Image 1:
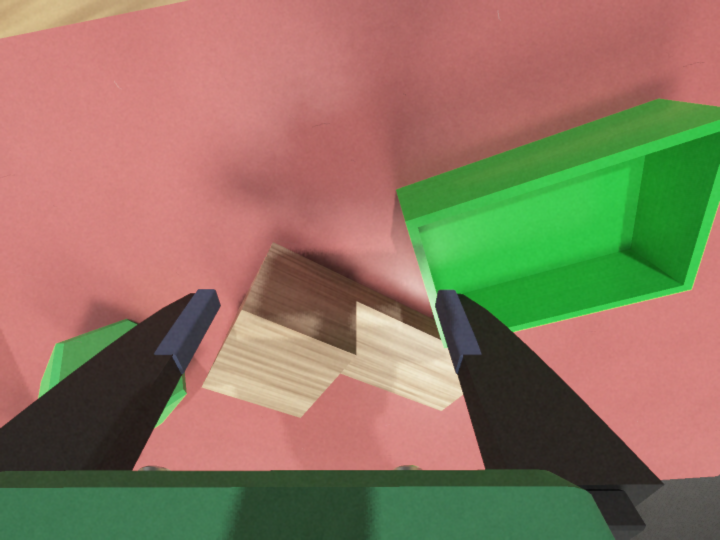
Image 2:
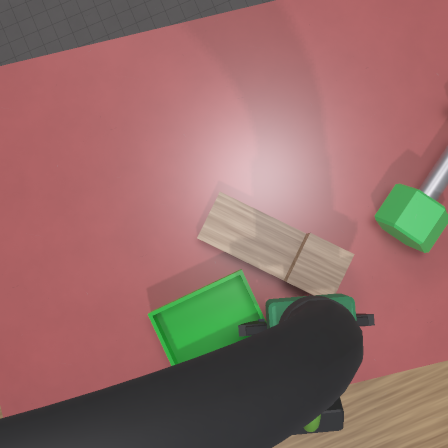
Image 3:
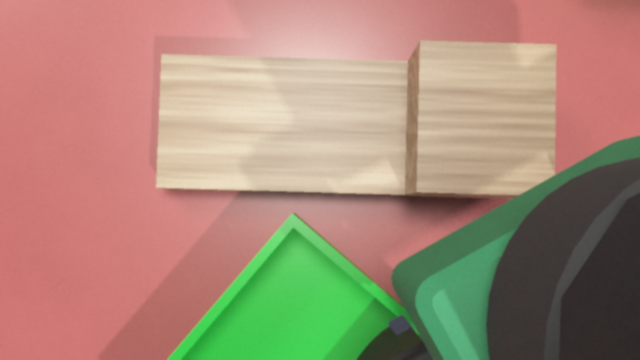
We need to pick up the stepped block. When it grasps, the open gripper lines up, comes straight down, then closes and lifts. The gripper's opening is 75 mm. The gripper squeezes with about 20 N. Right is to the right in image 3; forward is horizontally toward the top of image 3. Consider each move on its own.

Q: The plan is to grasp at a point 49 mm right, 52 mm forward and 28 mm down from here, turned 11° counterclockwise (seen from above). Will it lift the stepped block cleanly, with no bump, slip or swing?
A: No.

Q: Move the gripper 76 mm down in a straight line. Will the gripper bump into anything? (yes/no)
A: yes

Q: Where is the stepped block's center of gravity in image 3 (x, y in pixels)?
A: [394, 126]

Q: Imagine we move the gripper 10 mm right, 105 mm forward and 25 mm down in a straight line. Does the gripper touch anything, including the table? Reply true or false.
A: true

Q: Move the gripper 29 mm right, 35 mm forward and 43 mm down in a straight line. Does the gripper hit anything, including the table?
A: No

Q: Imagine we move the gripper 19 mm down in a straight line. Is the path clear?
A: Yes.

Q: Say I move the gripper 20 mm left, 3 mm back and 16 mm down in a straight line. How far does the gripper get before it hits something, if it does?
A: All the way
